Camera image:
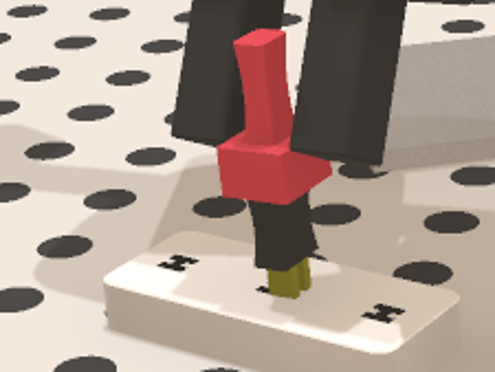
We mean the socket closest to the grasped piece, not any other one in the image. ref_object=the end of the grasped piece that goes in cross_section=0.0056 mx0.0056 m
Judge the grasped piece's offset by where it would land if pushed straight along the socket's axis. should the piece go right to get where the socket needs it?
no

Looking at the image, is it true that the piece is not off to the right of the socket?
No

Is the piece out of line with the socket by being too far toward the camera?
Yes

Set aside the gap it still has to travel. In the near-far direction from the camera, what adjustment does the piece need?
Move it farther from the camera.

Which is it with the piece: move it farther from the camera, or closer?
Move it farther from the camera, 3.6 mm.

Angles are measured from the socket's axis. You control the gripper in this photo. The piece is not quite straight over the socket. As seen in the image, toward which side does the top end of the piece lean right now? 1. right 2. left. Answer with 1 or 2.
2

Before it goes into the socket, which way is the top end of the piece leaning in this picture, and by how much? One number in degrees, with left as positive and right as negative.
3°
